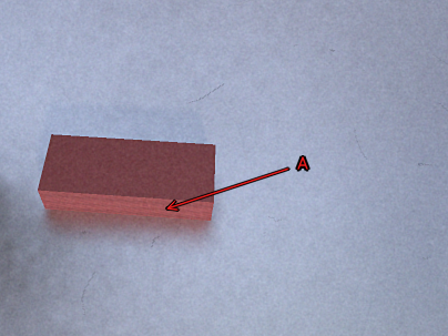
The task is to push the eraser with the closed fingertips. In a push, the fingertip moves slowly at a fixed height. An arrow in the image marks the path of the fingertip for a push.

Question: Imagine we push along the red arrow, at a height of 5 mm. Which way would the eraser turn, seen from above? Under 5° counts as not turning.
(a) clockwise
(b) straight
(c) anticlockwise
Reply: a
